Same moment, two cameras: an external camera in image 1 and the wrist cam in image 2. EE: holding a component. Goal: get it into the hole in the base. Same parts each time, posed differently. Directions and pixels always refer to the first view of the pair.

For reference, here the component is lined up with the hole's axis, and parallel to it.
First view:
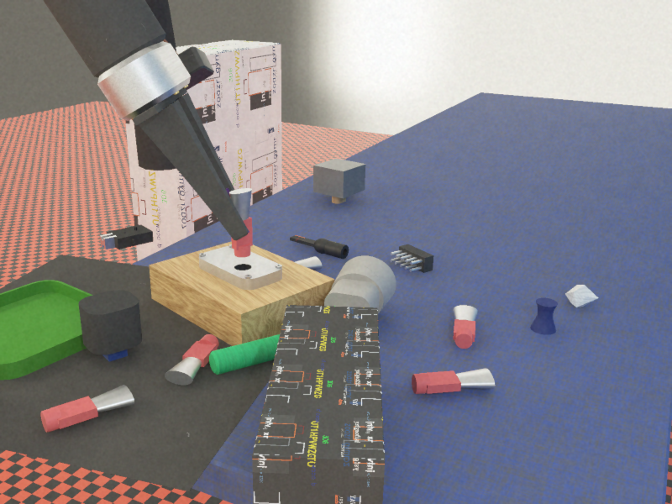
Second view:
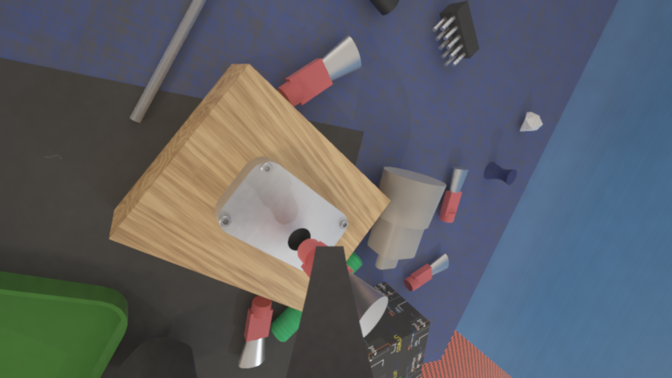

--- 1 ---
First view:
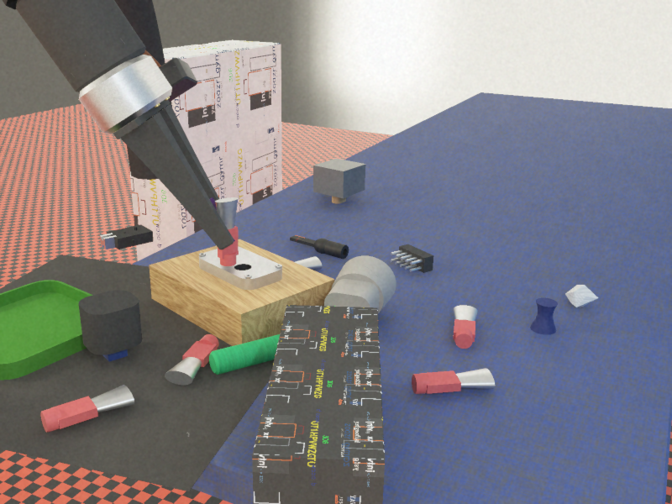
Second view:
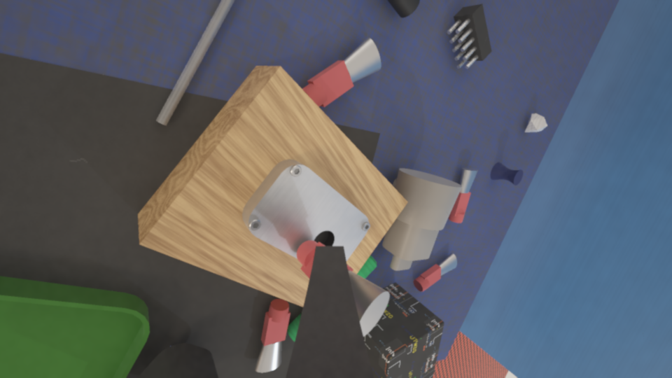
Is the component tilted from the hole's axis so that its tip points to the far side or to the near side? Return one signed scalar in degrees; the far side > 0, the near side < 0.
-3
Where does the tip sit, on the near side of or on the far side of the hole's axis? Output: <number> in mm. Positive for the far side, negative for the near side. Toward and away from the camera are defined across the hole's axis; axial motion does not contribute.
2
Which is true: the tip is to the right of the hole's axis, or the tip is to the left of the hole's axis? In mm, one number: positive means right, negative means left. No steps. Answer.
-13
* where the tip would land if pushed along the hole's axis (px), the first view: [228, 266]

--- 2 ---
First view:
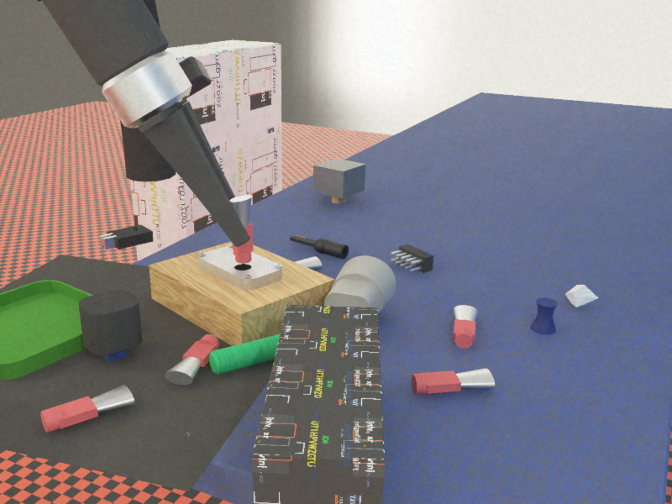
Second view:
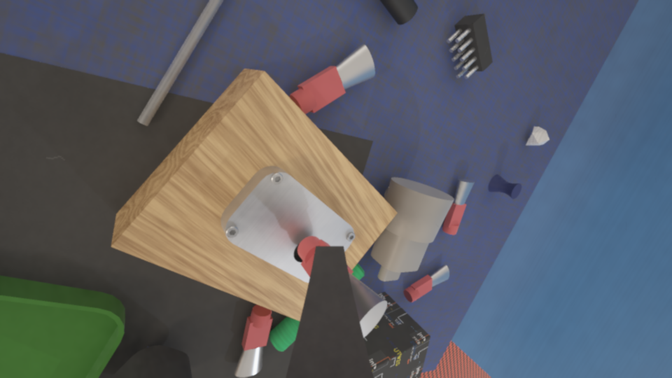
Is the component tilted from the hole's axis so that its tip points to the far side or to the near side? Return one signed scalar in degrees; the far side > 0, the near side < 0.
2
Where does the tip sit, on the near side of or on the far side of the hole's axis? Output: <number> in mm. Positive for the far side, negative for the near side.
6
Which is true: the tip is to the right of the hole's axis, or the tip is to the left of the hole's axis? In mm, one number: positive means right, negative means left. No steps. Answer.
1
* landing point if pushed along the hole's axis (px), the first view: [243, 264]
